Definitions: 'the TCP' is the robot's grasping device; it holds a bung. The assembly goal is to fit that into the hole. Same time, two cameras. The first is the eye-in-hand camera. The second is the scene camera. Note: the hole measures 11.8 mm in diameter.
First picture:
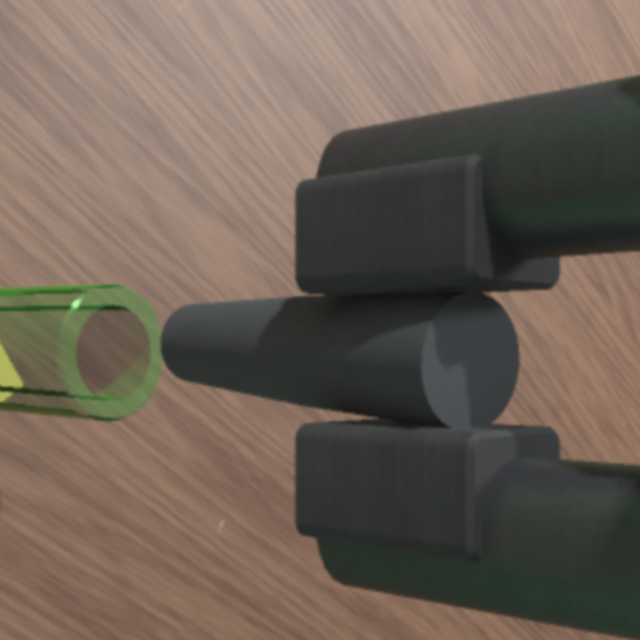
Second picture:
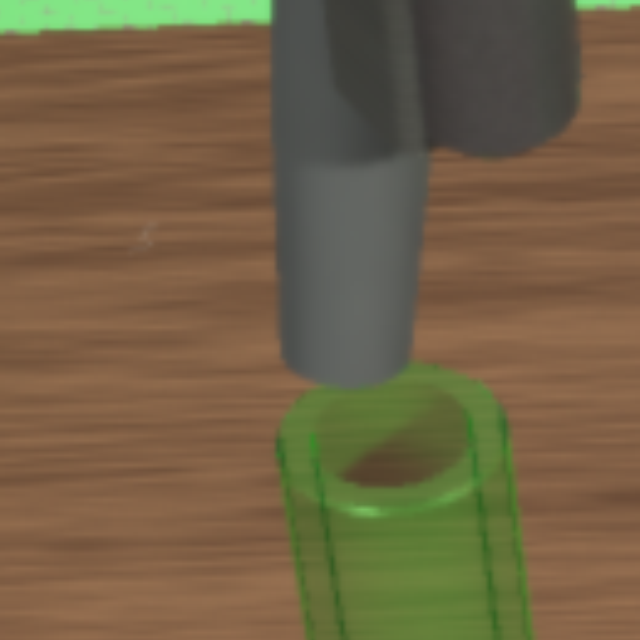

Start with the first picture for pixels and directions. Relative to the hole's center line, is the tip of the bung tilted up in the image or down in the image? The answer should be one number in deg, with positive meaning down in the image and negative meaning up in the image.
-1.5
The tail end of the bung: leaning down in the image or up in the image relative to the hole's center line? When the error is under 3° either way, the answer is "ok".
ok
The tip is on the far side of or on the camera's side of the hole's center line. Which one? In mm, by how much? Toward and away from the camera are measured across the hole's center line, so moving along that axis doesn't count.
3.3 mm to the far side
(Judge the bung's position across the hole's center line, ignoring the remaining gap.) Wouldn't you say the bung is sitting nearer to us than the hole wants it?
No
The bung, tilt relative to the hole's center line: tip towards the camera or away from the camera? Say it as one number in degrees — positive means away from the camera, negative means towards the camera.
9.9
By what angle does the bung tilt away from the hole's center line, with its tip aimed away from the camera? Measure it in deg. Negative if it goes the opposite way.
9.9
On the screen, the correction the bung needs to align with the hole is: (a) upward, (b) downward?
(b) downward
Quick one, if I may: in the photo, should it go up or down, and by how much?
Down, 1.5 mm
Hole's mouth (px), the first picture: [114, 353]
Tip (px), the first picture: [193, 343]
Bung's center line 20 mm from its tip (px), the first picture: [300, 350]
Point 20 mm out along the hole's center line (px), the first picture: [229, 357]
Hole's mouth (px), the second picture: [391, 434]
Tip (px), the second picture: [345, 351]
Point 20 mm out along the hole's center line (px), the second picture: [361, 218]
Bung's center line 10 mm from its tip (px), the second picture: [349, 231]
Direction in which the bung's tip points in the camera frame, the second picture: [-0.12, 0.76, 0.64]
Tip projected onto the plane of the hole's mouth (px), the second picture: [362, 462]
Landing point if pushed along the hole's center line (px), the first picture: [135, 341]
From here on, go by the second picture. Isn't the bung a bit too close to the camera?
Yes
